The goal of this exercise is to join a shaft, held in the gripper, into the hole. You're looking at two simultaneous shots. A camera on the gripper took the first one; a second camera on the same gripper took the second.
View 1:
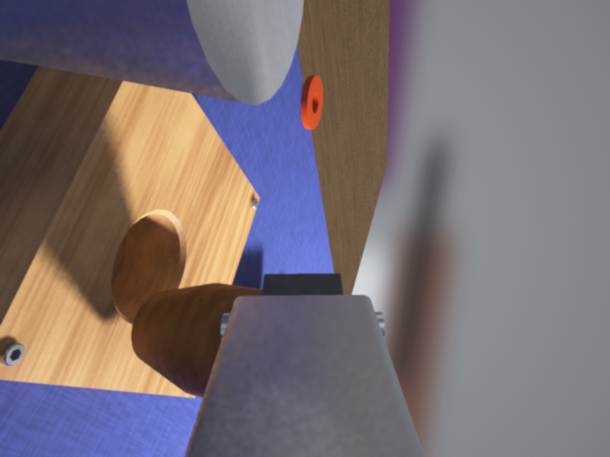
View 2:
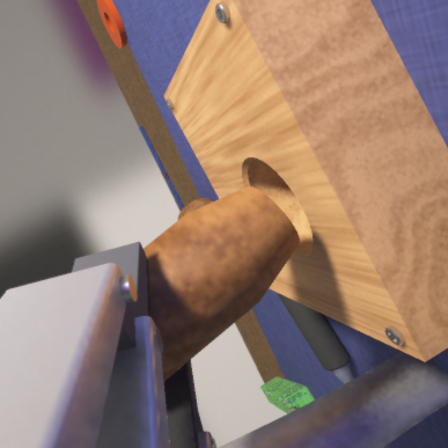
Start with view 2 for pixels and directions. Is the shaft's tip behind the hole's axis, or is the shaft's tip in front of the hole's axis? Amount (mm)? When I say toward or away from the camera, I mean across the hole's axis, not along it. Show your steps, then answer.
View 2: tip at (271, 215), hole at (274, 207)
View 1: tip at (159, 326), hole at (153, 267)
Let g be the gap along the axis, d the offset away from view 2's camera, and s the offset downward in view 2
s ≈ 1.8 mm
In view 2 it looks 2.0 mm out along the axis: 0.94 g + 0.35 d = 2.0
In view 1 it looks 16.9 mm across the axis (down is positive): -1.0 d + 0.01 s = 16.9
Solving: g = 8.4 mm, d = -16.9 mm
Answer: 16.9 mm in front

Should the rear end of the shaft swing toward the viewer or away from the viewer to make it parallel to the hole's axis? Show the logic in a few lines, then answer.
If it were straight, the shaft would be seen about 70° from end-on
It's seen about 74° from end-on
Its rear end leans 74 - 70 = 4° away from the viewer, so its tip points toward the viewer
Answer: Toward
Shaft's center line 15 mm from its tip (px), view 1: (199, 335)
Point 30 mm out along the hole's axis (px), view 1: (239, 285)
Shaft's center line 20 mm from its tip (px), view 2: (216, 260)
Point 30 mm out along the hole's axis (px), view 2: (194, 252)
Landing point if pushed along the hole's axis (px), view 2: (296, 201)
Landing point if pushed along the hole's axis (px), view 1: (135, 320)

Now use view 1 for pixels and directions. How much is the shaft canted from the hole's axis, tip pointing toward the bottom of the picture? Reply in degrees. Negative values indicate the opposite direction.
2

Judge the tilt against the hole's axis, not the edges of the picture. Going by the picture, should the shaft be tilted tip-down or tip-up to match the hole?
tip-up

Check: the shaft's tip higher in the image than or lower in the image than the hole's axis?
Lower
